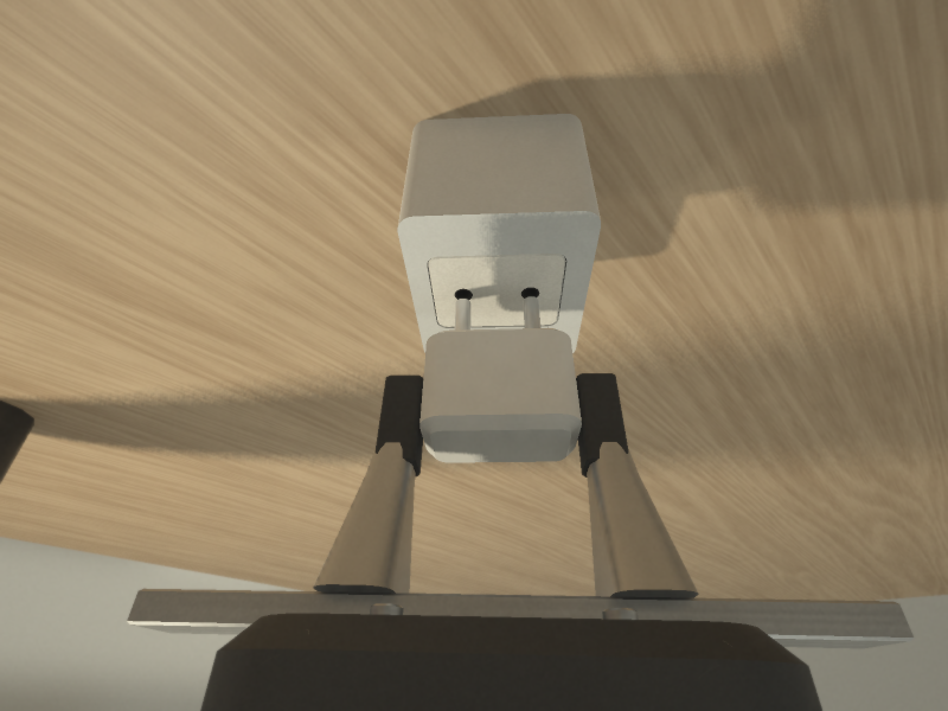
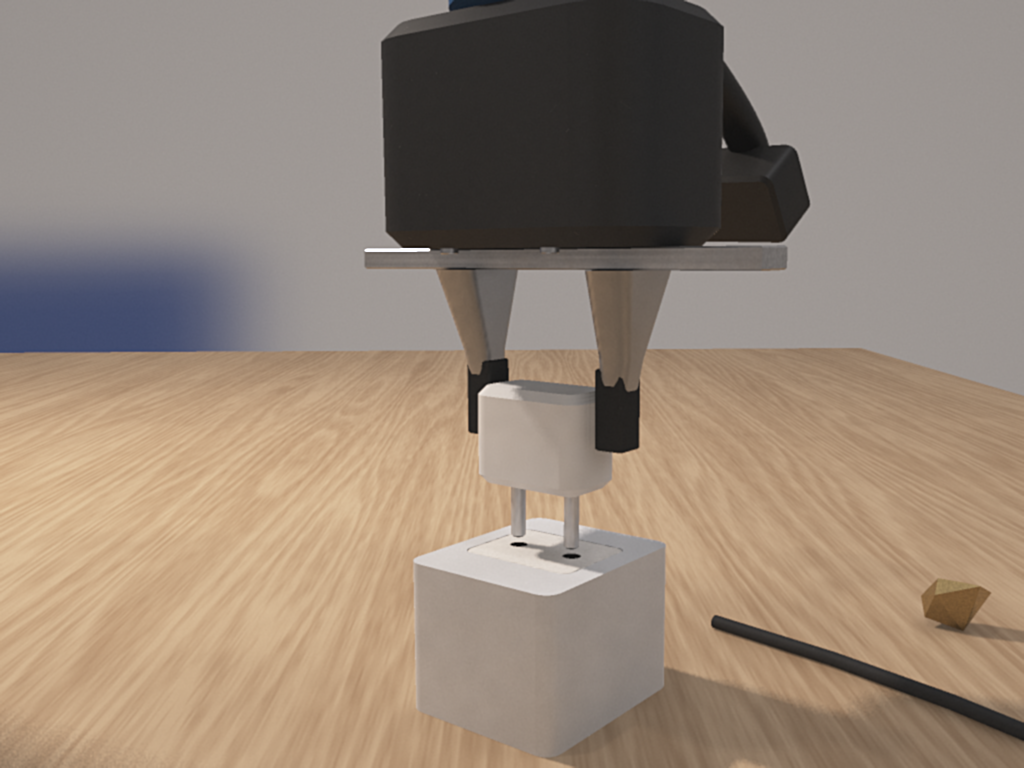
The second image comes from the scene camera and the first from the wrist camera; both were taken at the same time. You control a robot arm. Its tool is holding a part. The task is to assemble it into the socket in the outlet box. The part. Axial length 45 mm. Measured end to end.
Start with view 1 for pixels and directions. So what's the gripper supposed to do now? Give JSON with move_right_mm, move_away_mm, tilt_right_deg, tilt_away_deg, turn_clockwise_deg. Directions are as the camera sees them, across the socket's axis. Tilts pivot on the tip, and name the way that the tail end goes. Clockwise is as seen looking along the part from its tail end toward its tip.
{"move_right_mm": 0.0, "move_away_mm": -0.2, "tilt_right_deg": 0, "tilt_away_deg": 0, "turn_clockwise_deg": 0}
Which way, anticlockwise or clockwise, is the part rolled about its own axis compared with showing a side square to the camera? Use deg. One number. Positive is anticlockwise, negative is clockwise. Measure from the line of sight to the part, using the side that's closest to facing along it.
0
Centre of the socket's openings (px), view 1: [496, 294]
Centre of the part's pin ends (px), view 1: [496, 301]
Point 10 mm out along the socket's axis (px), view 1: [497, 321]
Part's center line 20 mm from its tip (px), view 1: [498, 359]
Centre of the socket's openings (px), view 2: [544, 550]
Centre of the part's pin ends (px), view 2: [544, 541]
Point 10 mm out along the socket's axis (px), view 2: [544, 516]
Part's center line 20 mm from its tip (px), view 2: [544, 473]
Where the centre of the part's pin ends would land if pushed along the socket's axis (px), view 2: [544, 550]
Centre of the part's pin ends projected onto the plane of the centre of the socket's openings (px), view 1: [496, 294]
